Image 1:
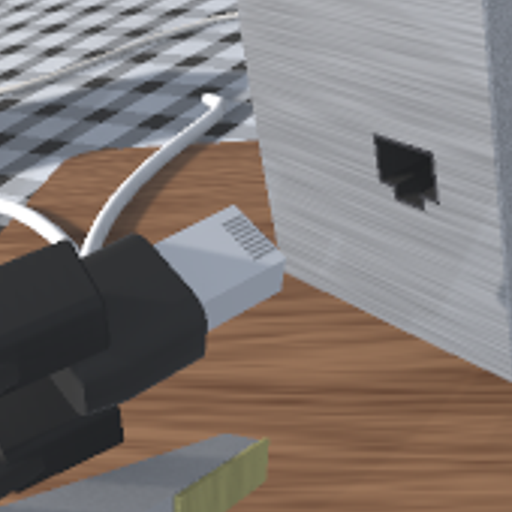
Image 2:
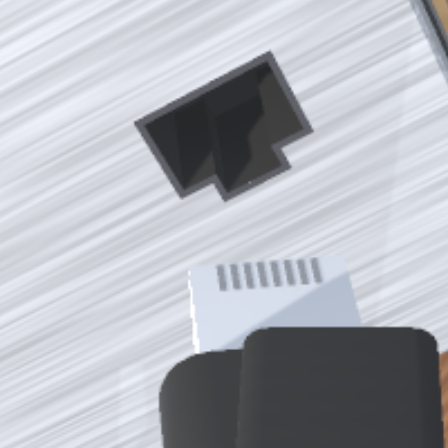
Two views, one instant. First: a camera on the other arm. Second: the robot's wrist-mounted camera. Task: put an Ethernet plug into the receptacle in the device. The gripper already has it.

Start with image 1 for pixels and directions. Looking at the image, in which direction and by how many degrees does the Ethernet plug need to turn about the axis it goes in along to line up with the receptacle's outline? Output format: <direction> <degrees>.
counterclockwise 25
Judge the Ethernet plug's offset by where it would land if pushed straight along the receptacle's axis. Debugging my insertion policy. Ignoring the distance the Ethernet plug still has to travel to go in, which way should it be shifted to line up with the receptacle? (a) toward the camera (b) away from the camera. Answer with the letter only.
b
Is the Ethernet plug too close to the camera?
Yes.
